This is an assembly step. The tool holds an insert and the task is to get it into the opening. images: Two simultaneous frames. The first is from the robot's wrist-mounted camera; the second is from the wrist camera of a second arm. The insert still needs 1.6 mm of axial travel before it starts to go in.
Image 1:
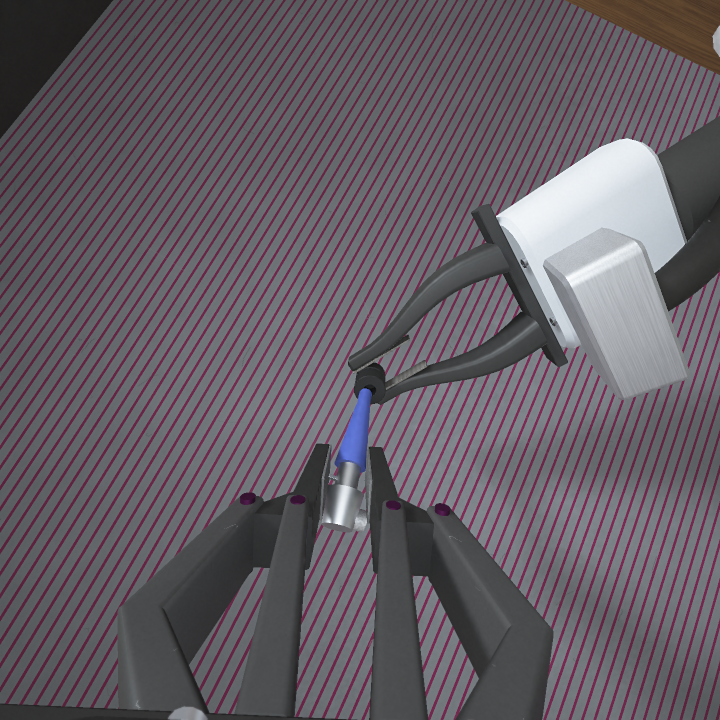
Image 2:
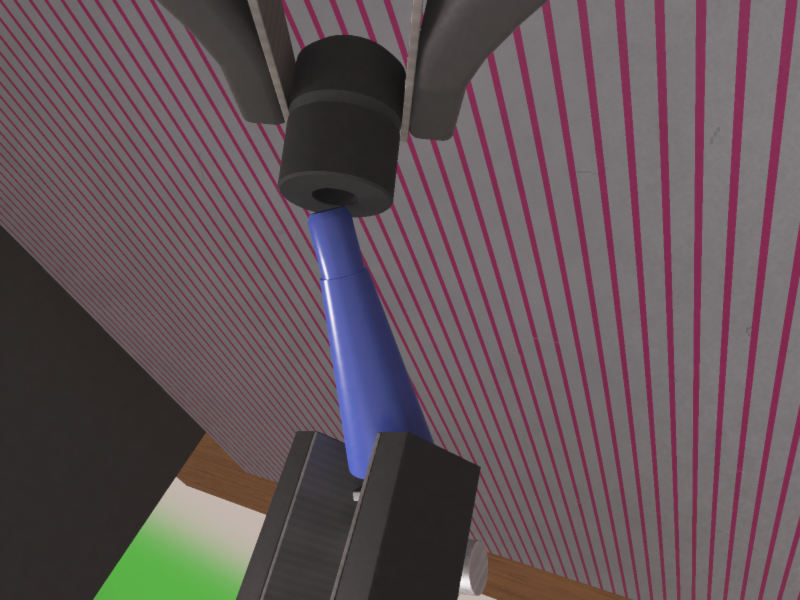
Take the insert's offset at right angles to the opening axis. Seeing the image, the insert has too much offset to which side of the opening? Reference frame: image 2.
The left

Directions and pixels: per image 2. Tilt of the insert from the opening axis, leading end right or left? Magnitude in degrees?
left, 22°

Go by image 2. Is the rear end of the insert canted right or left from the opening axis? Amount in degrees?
right, 22°

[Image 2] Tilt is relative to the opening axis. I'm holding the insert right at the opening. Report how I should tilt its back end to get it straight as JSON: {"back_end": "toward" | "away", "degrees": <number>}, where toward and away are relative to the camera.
{"back_end": "toward", "degrees": 22}
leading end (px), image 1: x=366, y=391
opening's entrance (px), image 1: x=369, y=390
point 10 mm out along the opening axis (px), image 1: x=369, y=398
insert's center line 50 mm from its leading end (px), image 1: x=347, y=479
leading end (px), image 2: x=327, y=210
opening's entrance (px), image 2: x=335, y=197
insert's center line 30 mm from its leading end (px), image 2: x=372, y=383
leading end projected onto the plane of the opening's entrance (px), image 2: x=328, y=200
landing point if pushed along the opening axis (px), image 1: x=366, y=390

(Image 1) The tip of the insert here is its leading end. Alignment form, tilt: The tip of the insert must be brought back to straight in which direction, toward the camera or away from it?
The tip must be brought back 31° away from the camera.
